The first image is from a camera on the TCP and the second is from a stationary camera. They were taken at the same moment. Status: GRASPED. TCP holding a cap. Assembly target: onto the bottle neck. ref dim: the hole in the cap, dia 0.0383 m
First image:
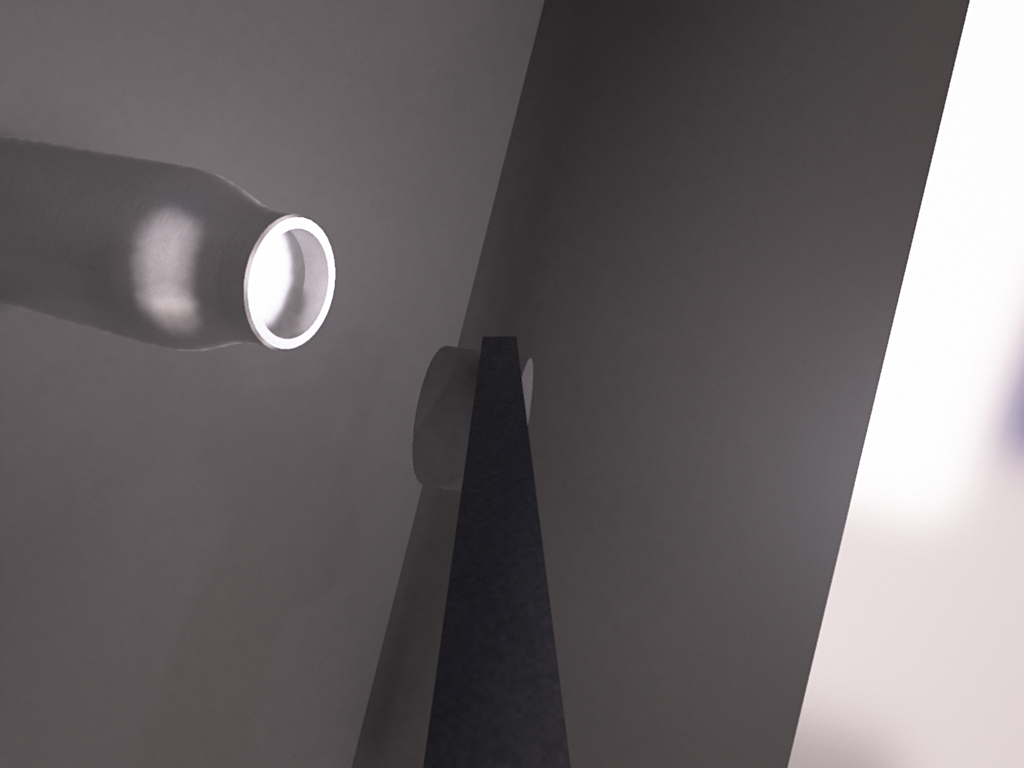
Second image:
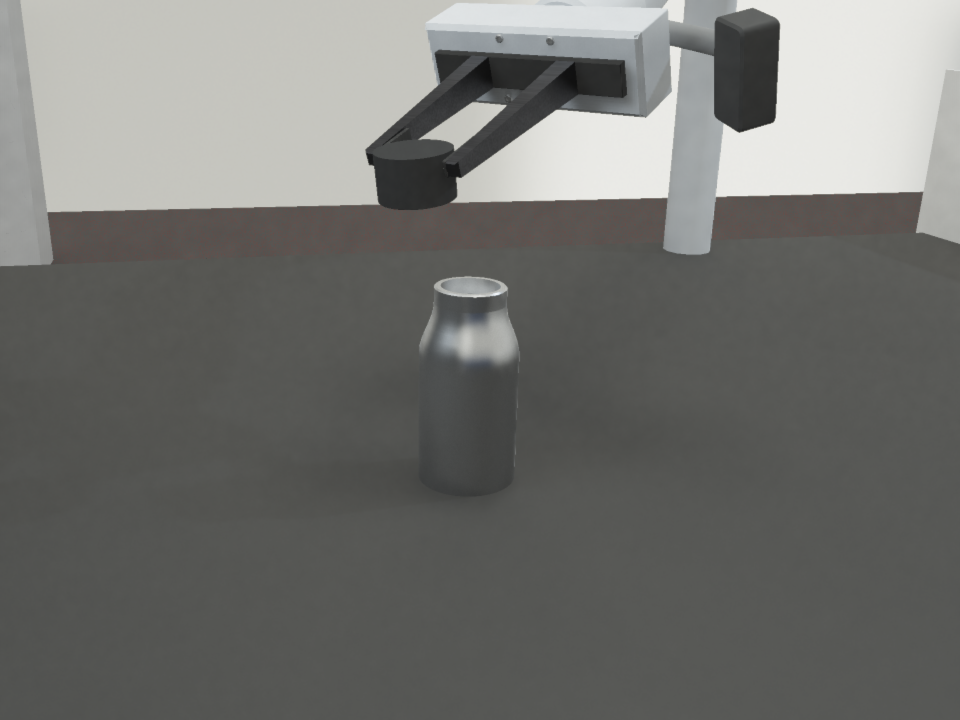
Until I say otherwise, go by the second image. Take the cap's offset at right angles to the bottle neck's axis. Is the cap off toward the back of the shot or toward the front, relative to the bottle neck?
Toward the back
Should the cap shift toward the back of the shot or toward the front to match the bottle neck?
Toward the front
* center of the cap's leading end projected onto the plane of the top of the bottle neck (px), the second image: (417, 274)
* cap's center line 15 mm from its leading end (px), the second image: (415, 169)
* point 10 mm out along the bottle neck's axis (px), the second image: (471, 266)
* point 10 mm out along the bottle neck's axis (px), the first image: (326, 291)
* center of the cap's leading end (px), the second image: (417, 198)
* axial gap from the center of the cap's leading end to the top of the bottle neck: 41 mm
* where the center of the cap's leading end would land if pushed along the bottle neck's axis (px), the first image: (317, 382)
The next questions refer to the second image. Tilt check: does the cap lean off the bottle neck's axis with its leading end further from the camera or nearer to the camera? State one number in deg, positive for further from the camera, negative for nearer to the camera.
7
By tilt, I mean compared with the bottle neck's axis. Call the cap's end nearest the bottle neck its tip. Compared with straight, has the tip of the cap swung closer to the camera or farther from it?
farther
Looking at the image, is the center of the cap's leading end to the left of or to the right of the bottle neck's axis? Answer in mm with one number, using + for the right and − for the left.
-28
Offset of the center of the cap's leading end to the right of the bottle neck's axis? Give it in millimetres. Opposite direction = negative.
-28
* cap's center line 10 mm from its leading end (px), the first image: (468, 420)
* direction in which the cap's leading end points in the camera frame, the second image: [0.06, 0.89, 0.44]
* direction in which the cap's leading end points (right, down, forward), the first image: [-0.98, -0.15, 0.14]
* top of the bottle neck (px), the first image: (295, 284)
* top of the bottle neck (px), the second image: (470, 285)
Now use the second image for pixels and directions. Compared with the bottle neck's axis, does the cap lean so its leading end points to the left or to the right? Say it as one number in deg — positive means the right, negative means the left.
5
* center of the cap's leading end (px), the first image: (435, 414)
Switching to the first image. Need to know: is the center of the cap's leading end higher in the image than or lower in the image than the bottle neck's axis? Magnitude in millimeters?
26 mm lower
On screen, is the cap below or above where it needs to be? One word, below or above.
below
